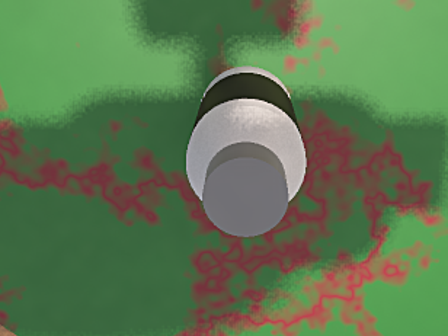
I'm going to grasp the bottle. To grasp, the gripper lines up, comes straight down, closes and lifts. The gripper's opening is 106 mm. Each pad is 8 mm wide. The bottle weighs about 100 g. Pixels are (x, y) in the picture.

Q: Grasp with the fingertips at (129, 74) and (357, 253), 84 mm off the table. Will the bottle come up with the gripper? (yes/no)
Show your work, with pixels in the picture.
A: Way in: clear.
The fingers overlap it by 22 mm from their tips.
Width at the pads: 32 mm
Once gripped, the pads press on it about 30° from head-on.
Weight: about 100 g
Center of mass: (246, 141), 2 mm horizontally from the middle of where it's gripped
The pads can hold that.
Answer: yes
